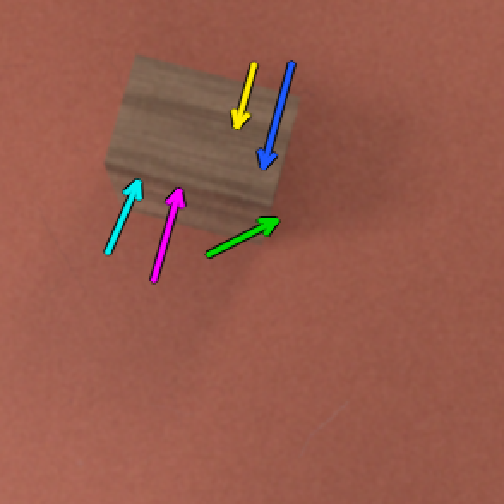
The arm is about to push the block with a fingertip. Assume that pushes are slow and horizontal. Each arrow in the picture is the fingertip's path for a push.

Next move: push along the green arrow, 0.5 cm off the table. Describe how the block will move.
It slides, and turns counterclockwise by about 25° (seen from above).
